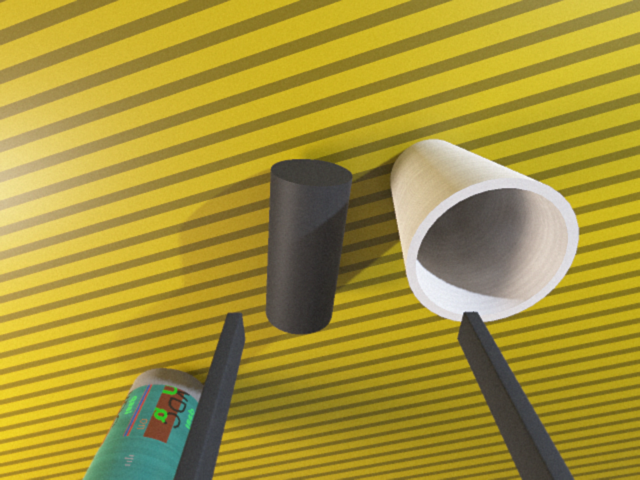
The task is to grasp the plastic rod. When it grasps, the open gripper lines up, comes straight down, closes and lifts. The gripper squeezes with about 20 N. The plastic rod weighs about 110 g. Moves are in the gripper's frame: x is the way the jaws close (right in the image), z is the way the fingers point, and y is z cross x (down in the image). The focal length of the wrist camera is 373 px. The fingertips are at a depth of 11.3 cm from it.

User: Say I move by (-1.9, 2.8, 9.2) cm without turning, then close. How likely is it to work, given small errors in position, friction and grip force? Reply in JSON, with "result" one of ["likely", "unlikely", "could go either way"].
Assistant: {"result": "likely"}

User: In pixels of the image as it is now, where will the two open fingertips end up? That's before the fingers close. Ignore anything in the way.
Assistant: (244, 250) and (361, 250)

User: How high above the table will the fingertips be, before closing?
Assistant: 2.2 cm

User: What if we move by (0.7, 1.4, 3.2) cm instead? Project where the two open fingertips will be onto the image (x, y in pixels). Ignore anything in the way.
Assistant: (279, 295) and (443, 294)

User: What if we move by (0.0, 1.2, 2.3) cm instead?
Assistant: (258, 307) and (432, 306)
